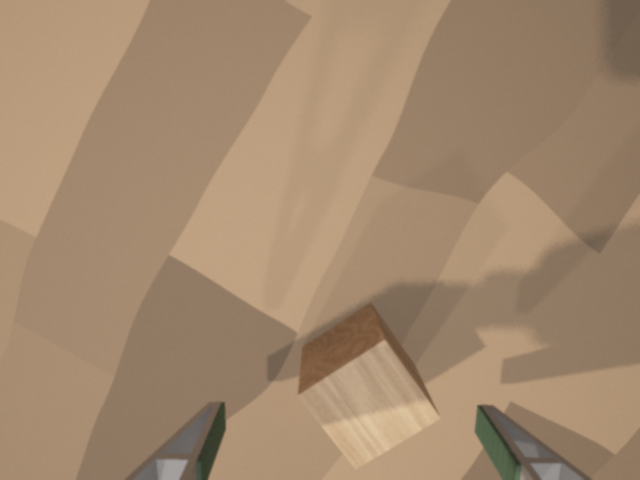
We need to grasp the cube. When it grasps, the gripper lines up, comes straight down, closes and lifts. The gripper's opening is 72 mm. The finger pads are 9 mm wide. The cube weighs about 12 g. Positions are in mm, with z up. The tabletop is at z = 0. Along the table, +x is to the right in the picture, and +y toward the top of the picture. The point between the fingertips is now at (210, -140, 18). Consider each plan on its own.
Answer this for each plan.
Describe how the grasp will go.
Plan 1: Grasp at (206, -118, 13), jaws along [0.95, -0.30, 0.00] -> It slips out as the fingers close.
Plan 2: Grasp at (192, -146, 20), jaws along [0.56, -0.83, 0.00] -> The fingers miss it, and close on air.
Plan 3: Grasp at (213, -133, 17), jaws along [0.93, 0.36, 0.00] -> It's held firmly, and lifts cleanly.
